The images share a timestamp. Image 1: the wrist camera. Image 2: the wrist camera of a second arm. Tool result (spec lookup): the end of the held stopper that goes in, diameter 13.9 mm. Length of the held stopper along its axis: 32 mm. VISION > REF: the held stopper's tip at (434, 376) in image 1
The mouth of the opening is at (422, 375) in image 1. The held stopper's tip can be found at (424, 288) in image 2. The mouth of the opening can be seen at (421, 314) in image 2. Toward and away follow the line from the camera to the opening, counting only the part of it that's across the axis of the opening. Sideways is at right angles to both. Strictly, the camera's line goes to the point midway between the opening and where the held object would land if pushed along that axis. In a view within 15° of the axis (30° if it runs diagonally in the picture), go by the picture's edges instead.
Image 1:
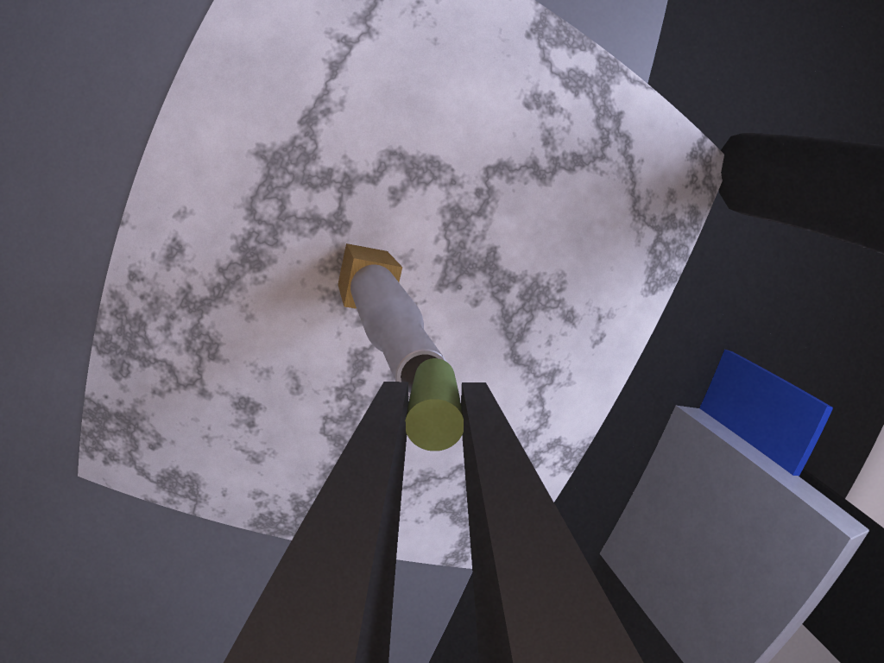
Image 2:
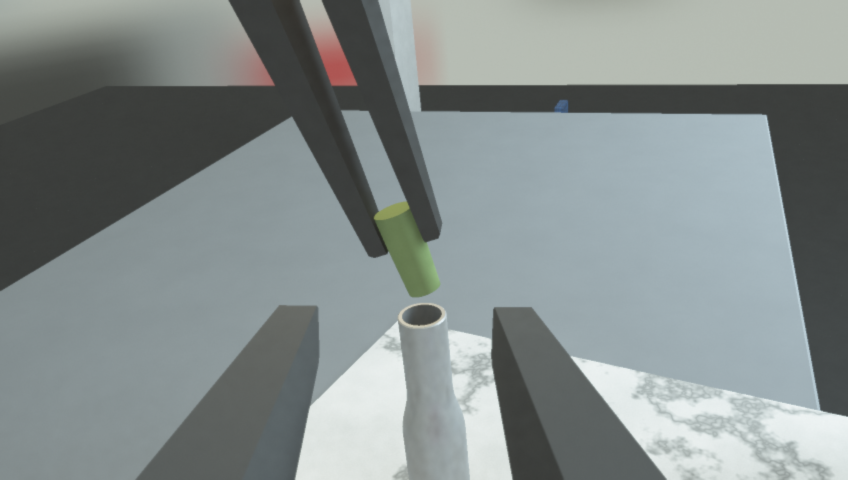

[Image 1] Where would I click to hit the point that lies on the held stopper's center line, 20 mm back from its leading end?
(434, 404)
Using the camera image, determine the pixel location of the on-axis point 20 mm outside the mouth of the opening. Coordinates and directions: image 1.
(439, 403)
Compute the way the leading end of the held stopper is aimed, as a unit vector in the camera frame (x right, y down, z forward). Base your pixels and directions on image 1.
[-0.02, -0.30, 0.95]
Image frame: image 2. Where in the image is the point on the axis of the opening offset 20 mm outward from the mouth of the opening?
(416, 267)
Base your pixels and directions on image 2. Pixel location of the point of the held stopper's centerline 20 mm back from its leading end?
(405, 241)
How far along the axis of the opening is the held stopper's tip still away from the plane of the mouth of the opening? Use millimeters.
9.1 mm
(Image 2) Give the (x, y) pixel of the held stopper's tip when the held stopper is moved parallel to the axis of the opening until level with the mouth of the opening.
(426, 309)
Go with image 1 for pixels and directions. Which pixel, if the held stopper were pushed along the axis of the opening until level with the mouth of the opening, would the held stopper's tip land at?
(427, 365)
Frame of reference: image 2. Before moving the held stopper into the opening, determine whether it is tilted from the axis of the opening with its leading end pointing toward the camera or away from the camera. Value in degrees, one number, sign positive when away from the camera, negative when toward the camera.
-5
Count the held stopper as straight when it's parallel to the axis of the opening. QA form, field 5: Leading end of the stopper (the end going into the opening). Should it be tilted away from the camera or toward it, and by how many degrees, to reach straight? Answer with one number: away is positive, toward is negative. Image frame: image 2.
5°
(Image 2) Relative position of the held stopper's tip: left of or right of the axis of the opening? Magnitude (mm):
2.1 mm right
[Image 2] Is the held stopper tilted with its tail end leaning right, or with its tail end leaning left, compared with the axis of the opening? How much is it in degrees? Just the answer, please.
15 deg left
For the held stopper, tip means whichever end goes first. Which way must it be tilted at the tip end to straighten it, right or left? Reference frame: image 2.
left
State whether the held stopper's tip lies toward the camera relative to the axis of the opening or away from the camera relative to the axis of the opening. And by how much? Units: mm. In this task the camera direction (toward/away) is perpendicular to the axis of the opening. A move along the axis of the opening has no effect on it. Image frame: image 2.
3.1 mm away
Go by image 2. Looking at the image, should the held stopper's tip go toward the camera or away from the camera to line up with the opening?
Toward
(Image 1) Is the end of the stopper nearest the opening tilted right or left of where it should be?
right
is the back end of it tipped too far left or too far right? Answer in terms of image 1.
left
